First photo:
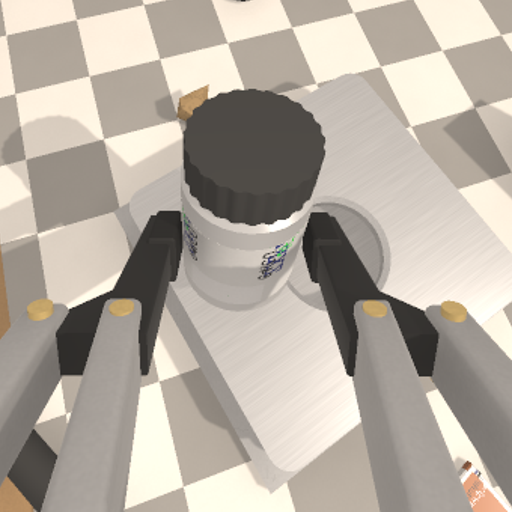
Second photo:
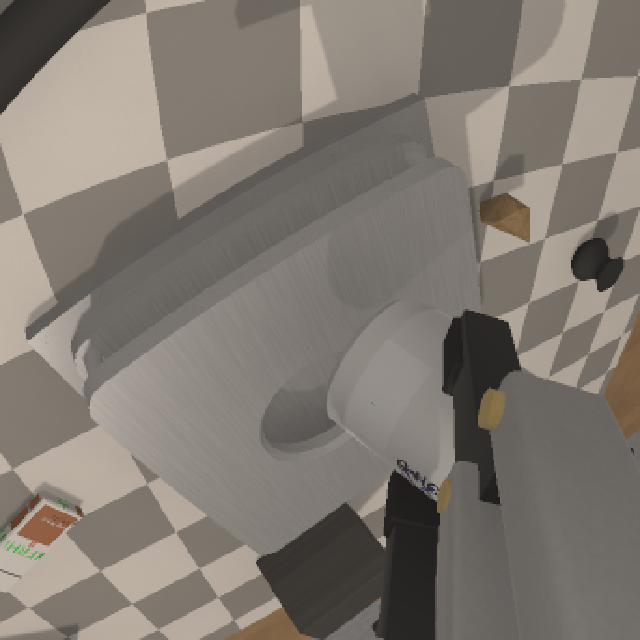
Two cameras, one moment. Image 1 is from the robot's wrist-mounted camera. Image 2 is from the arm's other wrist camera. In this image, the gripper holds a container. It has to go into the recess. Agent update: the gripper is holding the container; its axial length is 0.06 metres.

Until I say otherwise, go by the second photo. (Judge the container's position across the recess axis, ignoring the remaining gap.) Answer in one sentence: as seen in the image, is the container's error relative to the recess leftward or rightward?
Its error is rightward.
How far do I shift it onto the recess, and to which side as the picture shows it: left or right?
18 mm to the left
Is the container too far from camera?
No
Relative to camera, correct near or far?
Far
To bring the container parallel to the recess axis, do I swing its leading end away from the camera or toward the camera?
away
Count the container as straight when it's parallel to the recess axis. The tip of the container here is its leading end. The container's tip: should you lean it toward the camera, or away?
away
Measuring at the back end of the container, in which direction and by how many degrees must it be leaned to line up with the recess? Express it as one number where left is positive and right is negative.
+12.0°
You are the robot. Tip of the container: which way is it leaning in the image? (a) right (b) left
b
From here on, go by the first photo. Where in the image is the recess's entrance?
x=333, y=251
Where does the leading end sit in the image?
x=237, y=261
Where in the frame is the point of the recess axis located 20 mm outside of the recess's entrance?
x=346, y=239
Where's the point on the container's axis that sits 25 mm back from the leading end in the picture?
x=243, y=220
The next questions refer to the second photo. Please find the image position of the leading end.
x=372, y=355
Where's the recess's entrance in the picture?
x=325, y=409
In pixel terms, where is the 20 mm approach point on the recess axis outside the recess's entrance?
x=361, y=456
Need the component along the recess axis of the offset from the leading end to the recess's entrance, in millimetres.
20
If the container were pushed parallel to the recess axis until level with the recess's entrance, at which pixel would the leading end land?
x=330, y=309
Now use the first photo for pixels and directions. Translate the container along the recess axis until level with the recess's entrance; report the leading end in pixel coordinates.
x=235, y=271
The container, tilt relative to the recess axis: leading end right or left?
left
